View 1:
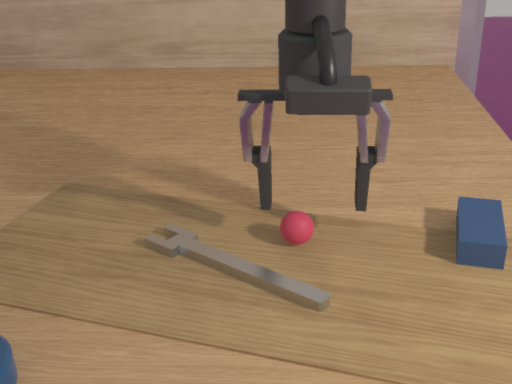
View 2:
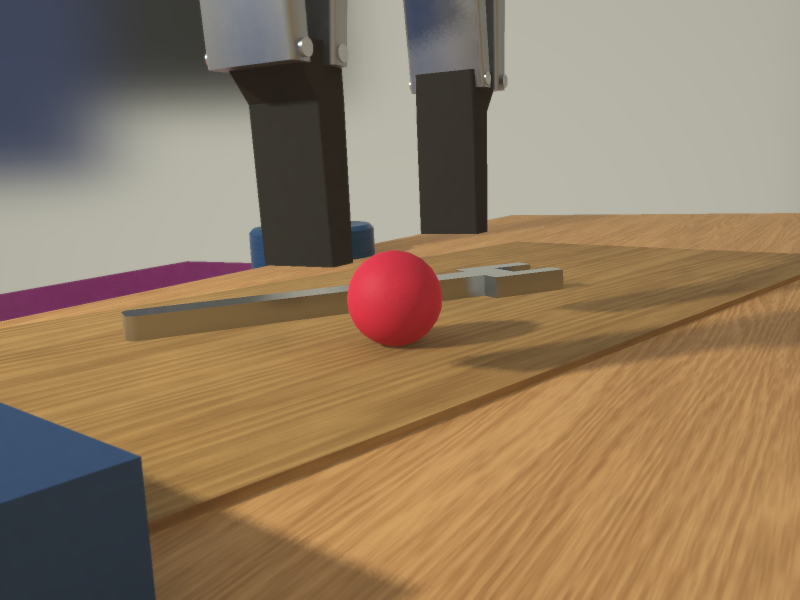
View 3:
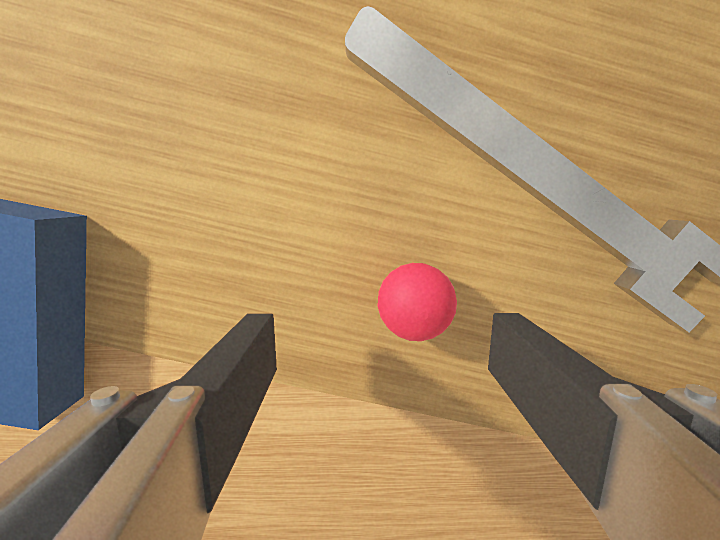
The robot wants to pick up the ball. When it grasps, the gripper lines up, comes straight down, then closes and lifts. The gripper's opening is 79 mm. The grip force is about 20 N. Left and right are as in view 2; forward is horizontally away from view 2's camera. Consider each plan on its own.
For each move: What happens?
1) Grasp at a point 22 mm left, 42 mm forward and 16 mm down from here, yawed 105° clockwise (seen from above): A finger hits the ball on the way in.
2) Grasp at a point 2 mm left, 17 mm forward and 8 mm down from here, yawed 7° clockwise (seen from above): It slips out of the fingers as they lift.
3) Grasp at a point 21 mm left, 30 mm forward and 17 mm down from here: A finger catches its edge, and pushes it aside.
